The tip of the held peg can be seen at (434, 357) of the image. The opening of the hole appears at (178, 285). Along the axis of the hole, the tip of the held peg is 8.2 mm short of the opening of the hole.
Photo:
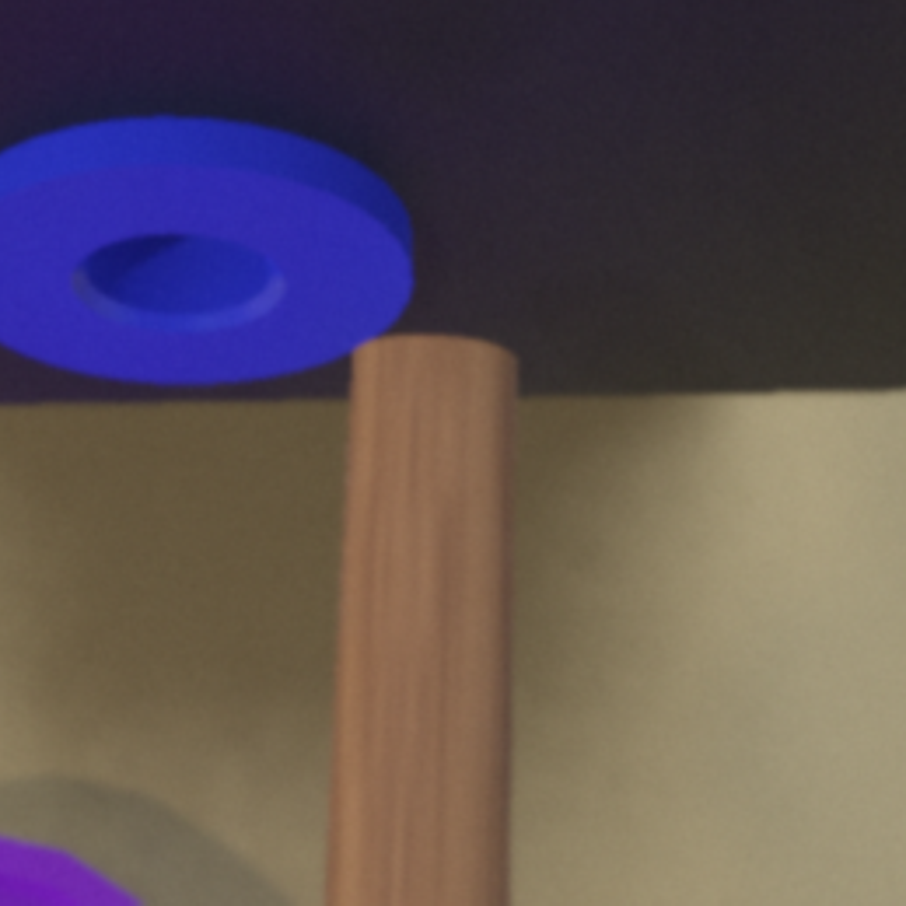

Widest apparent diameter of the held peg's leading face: 161 px
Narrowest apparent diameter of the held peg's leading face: 41 px
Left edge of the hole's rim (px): (85, 285)
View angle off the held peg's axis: 75.8°
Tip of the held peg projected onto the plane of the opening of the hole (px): (427, 207)
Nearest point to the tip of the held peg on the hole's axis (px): (171, 429)
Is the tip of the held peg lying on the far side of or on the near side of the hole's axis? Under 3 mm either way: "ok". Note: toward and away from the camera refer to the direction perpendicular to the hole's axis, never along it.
Near side
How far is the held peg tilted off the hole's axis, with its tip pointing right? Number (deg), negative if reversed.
3.8
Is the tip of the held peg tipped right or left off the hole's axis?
Right
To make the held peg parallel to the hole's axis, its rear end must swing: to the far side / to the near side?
Near side
